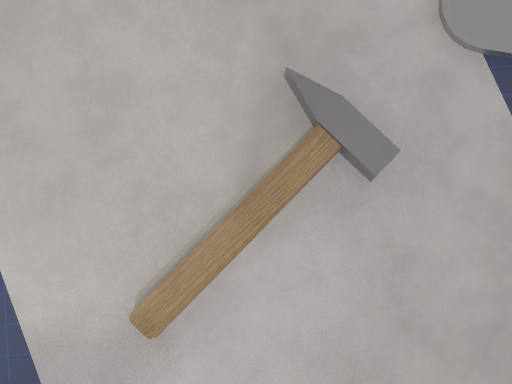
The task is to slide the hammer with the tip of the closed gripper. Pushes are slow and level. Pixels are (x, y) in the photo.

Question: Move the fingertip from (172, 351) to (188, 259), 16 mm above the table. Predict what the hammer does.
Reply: It slides, and turns clockwise by about 10° (seen from above).
